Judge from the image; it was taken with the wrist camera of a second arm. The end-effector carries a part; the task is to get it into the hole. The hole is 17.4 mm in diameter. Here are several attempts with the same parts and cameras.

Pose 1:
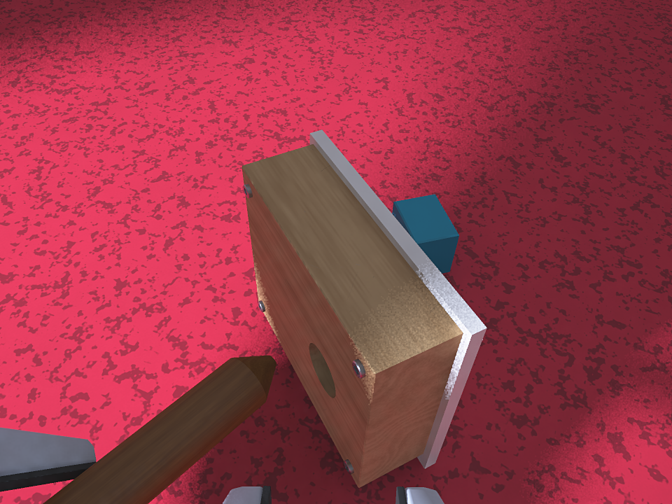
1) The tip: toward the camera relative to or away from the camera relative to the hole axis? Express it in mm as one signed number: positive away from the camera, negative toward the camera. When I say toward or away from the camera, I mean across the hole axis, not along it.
0.5
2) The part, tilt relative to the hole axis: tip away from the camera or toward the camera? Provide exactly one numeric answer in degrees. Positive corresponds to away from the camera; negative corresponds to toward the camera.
12
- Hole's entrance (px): (322, 370)
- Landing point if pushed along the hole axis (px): (310, 343)
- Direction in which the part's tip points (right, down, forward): [0.68, -0.50, 0.54]

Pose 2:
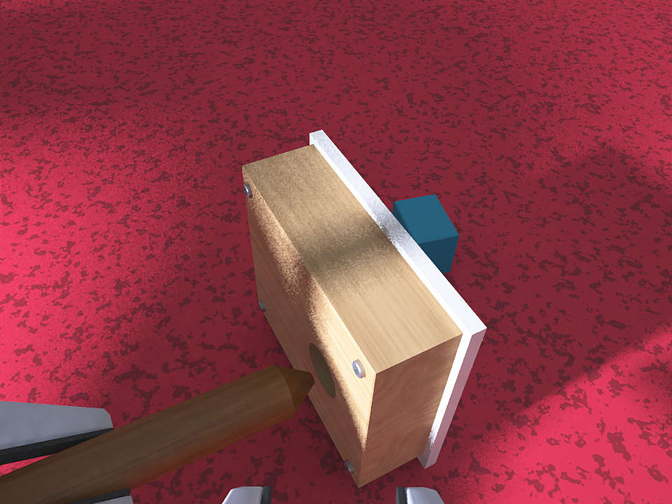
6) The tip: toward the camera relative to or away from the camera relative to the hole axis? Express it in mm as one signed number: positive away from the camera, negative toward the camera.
1.6
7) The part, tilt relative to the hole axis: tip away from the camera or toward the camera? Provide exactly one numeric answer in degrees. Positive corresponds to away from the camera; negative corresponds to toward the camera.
5
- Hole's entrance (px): (322, 370)
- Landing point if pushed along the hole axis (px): (321, 373)
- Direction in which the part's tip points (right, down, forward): [0.87, -0.30, 0.40]

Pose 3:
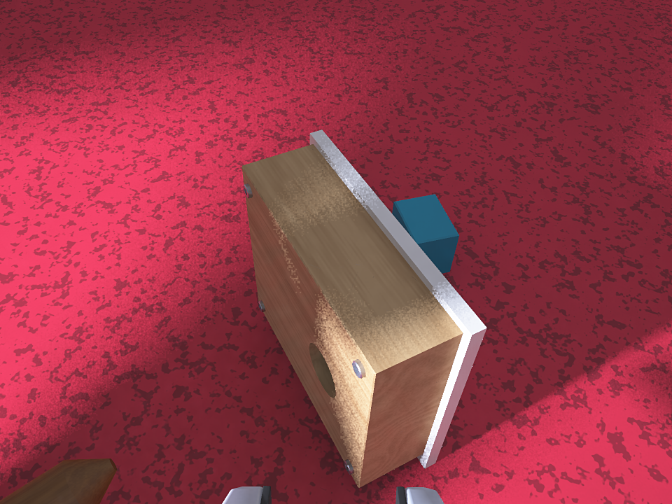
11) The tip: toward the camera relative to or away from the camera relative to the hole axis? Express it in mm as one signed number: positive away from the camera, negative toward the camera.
2.0
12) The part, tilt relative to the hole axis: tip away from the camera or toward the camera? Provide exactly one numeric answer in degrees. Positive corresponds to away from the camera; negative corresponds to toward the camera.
-5
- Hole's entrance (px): (322, 370)
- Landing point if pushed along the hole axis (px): (320, 371)
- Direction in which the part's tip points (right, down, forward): [0.82, -0.50, 0.28]

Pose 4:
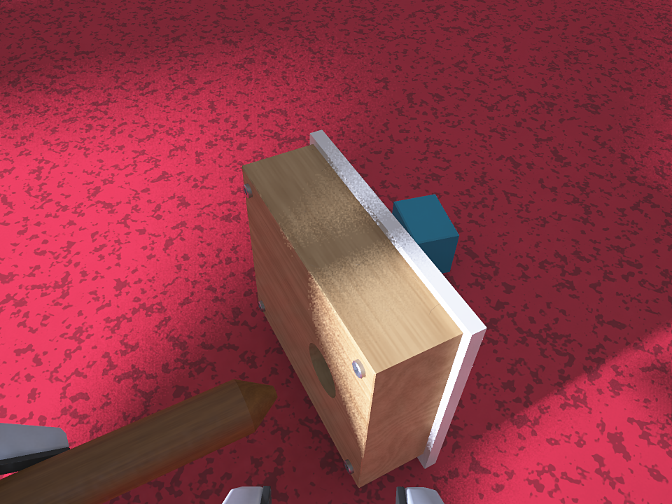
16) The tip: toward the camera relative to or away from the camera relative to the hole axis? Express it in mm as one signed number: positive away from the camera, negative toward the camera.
0.0
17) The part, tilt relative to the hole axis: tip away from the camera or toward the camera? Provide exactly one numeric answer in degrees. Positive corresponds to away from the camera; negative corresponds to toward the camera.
0
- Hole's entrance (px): (322, 370)
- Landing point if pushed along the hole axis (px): (322, 370)
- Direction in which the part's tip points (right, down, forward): [0.88, -0.33, 0.33]

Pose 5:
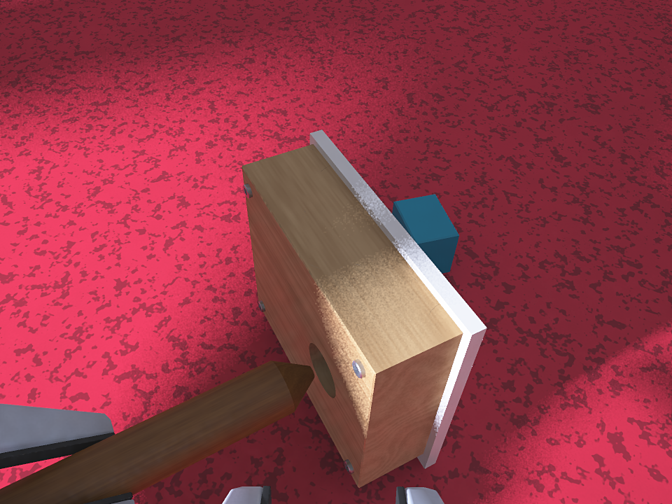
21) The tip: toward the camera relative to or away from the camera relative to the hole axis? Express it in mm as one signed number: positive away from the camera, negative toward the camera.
-2.5
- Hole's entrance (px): (322, 370)
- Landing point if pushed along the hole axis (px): (322, 366)
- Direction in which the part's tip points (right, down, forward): [0.87, -0.37, 0.33]

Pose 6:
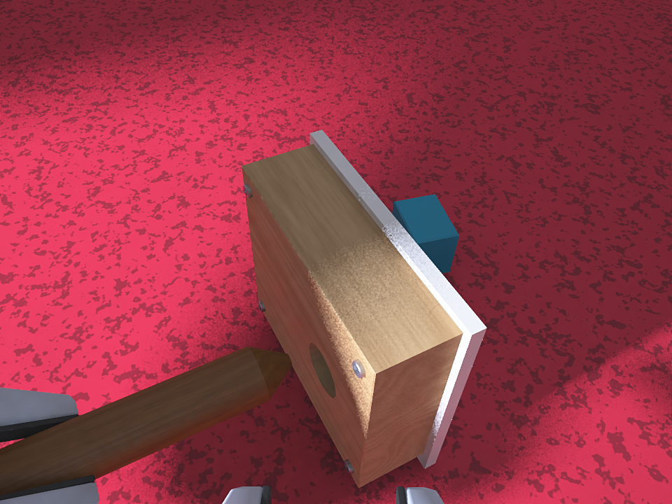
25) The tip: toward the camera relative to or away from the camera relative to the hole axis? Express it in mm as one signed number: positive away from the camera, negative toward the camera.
-8.2
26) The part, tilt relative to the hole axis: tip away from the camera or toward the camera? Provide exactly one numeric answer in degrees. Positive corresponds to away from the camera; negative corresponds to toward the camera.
0
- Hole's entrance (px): (322, 370)
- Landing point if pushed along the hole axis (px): (319, 346)
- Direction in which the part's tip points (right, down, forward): [0.88, -0.33, 0.33]

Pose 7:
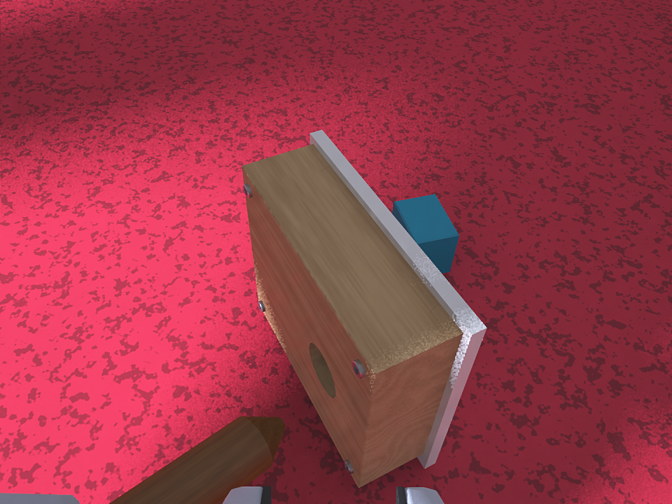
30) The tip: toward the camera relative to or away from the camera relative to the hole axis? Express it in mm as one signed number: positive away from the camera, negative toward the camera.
-0.8
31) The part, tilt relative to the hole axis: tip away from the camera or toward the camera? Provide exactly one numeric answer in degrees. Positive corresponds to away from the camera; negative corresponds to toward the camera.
15
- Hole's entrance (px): (322, 370)
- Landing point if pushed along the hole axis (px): (334, 397)
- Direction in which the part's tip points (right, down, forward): [0.72, -0.38, 0.58]

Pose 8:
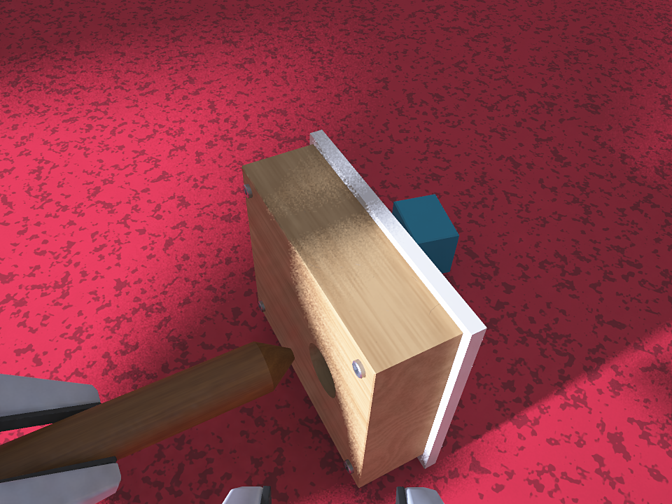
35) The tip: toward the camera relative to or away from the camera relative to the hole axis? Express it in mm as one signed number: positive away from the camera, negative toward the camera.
6.1
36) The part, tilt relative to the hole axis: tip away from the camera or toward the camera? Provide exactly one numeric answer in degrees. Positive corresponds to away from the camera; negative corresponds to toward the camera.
0
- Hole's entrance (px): (322, 370)
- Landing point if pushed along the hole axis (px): (307, 347)
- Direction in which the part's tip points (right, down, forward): [0.89, -0.33, 0.32]
